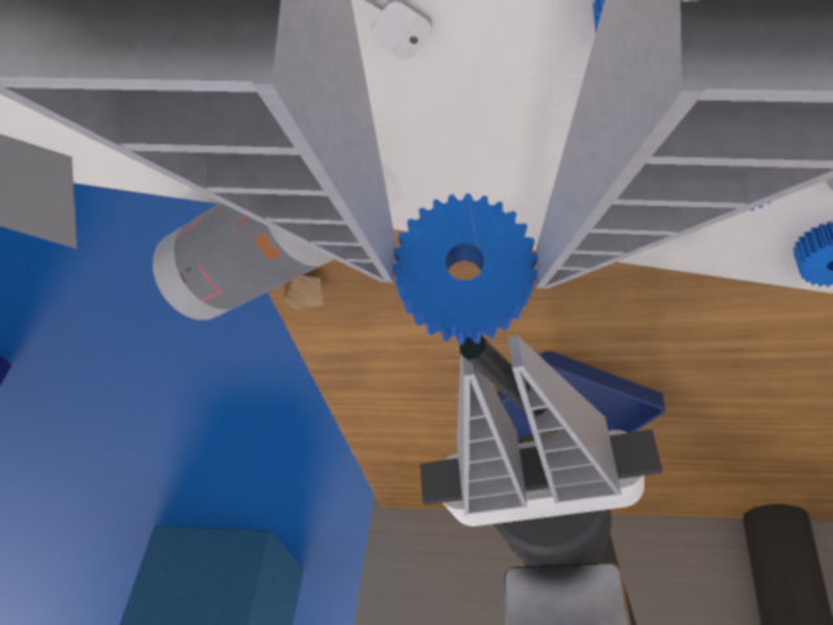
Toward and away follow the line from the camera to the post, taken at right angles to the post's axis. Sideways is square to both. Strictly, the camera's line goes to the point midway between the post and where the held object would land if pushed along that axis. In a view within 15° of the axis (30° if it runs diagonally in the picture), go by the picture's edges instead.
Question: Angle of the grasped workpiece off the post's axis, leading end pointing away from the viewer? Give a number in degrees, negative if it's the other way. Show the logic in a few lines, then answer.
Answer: Leading end at (464, 278)
10 mm back along its center line: (464, 267)
If it were straight, that would be at (447, 260)
The difference has a component of 14.1 px toward the viewer
At about 3.03 px/mm, that's 14.1 / 3.03 = 4.7 mm
Its rear end leans asin(4.7 / 10) = 28° that way, so its leading end points away from the viewer
=> +28
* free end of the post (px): (472, 345)
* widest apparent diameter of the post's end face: 29 px
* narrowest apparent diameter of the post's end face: 24 px
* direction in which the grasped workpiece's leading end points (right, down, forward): [0.07, 0.21, 0.98]
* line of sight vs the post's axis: 34°
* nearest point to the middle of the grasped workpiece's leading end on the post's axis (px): (427, 302)
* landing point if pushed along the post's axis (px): (505, 324)
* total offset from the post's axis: 12.0 mm
